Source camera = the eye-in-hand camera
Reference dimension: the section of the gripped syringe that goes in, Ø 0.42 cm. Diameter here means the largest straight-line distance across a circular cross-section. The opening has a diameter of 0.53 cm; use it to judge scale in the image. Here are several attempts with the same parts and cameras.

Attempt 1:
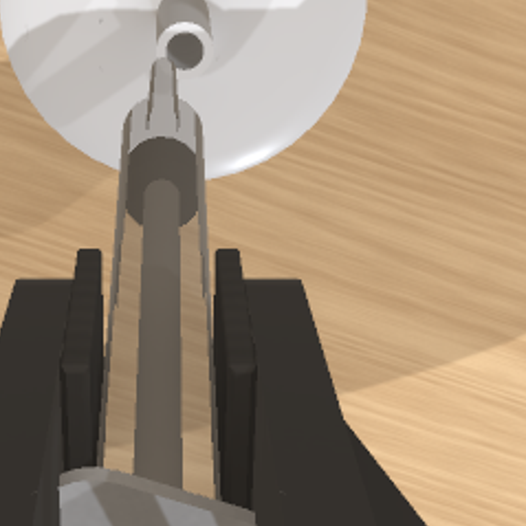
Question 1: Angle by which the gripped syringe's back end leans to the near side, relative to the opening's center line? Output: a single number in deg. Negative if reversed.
-5
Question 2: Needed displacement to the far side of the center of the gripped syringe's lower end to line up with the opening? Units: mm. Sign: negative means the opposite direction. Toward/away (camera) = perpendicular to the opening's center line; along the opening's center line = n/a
-1.2

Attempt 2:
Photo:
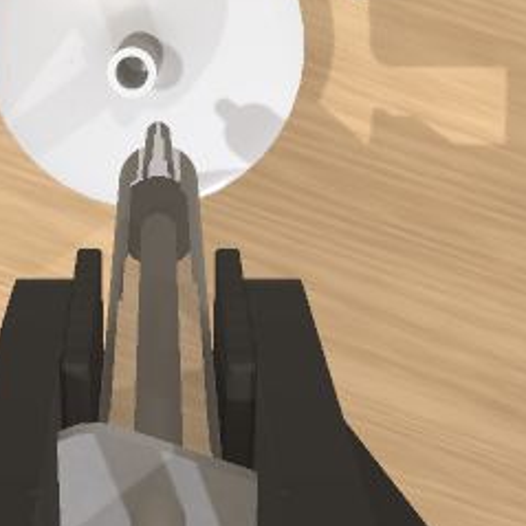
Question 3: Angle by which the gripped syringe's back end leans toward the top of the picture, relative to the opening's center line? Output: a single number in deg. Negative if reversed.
-5
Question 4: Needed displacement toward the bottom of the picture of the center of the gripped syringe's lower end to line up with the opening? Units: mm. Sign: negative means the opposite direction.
-3.9

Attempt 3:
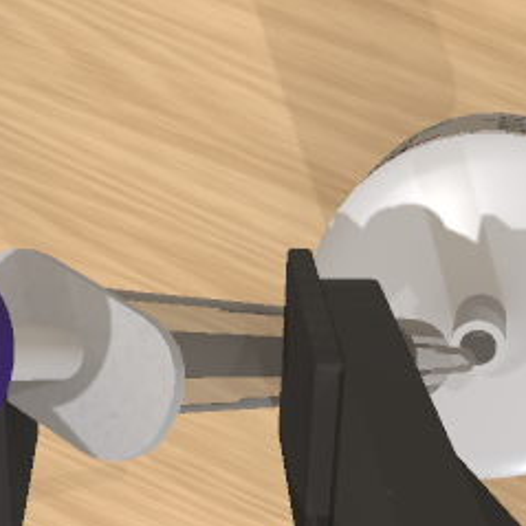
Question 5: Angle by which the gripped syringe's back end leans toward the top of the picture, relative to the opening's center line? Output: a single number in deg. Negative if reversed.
+13
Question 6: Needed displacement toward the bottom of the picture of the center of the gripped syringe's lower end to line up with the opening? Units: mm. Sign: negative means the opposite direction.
+0.1

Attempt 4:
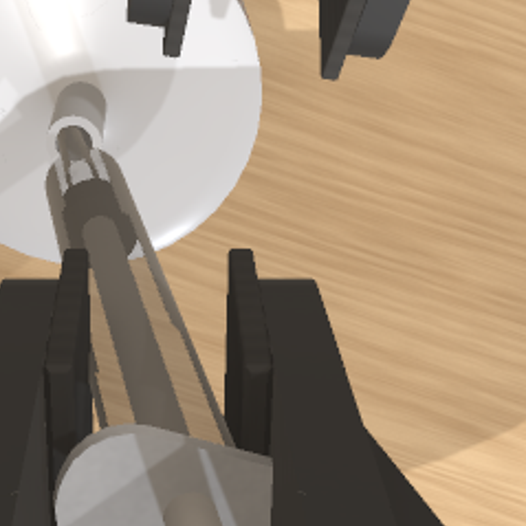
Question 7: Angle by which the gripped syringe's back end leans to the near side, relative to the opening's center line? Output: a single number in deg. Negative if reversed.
+2
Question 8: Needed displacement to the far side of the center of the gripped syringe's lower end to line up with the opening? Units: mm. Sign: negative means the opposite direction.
+1.7

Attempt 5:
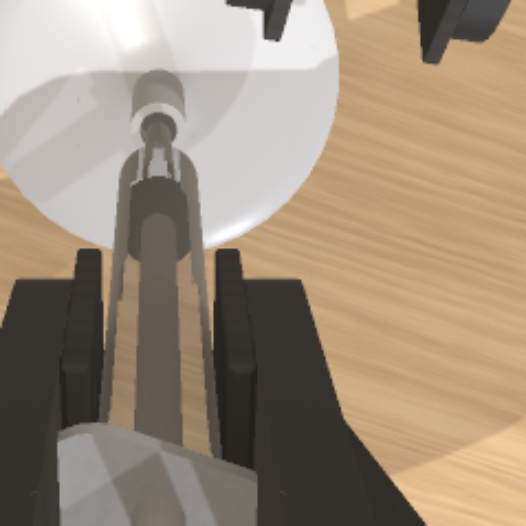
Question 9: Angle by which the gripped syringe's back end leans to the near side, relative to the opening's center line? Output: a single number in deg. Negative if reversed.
0
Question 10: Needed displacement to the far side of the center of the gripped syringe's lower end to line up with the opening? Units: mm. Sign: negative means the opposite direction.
0.0
